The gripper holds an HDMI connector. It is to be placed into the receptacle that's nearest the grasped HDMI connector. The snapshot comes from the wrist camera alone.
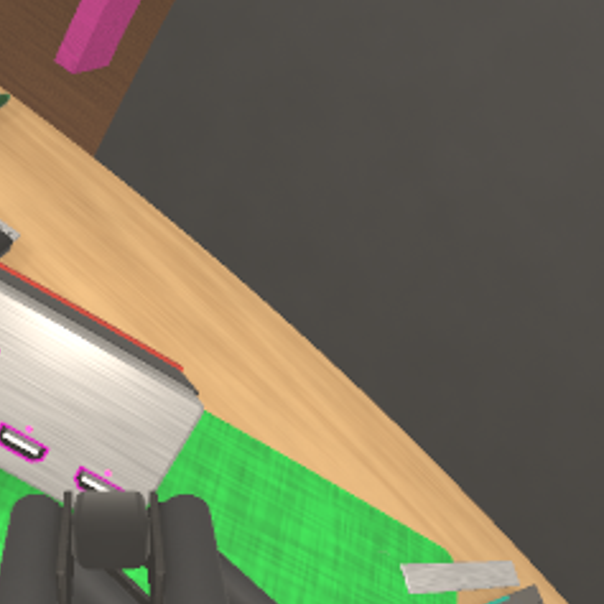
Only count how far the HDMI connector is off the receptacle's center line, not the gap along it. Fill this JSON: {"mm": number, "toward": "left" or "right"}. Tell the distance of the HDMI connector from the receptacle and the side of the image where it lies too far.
{"mm": 3, "toward": "right"}

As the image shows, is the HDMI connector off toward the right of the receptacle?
Yes

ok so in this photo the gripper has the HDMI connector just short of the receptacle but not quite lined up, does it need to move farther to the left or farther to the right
farther to the left

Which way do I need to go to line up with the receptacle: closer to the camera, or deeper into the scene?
Deeper into the scene.

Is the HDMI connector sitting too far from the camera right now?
No

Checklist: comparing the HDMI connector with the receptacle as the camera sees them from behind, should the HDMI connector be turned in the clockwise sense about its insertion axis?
Yes

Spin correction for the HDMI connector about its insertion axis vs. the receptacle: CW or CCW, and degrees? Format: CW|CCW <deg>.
CW 30
